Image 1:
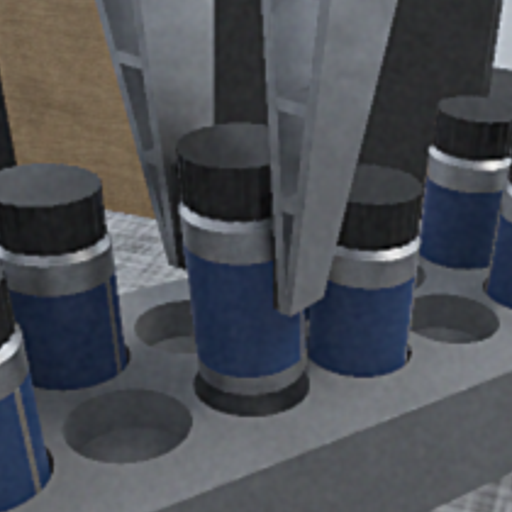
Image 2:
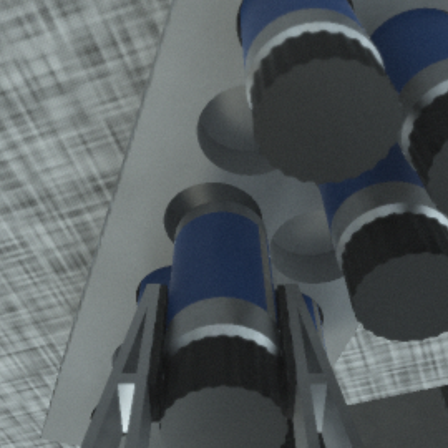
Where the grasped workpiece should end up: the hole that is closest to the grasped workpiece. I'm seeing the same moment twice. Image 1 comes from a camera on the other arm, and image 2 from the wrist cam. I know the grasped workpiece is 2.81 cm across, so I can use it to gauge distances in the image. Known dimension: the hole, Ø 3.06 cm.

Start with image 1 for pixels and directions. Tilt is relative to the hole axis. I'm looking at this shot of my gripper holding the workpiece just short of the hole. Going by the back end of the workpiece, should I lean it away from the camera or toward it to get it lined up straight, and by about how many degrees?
Away from the camera, 2°
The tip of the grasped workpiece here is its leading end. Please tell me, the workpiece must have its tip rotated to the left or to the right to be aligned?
To the left.
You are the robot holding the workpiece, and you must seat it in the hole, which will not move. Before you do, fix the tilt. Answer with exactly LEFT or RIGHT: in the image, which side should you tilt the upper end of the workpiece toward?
RIGHT
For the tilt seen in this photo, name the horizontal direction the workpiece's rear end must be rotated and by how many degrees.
Right, 3°
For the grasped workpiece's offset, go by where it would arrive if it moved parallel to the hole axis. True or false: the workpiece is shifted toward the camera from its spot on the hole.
False
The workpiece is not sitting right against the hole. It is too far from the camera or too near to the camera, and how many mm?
Too far from the camera, by 4.1 mm.
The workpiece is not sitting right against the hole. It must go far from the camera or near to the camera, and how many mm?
Near to the camera, by 4.1 mm.
